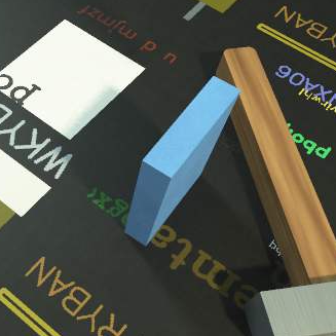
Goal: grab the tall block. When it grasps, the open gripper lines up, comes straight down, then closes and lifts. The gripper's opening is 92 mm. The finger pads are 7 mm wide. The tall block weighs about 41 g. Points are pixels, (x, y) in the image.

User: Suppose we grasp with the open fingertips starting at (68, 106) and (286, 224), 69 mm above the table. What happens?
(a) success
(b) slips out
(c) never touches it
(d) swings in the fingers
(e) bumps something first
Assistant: c
